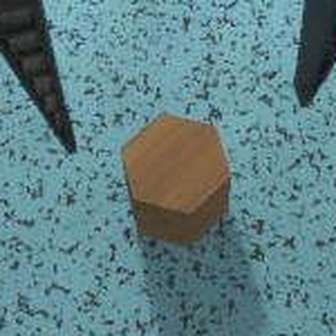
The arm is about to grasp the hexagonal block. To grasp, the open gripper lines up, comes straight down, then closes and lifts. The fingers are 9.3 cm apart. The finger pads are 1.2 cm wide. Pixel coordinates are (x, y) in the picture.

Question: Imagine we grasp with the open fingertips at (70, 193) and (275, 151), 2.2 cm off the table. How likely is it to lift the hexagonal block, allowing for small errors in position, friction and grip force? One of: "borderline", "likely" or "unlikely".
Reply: likely
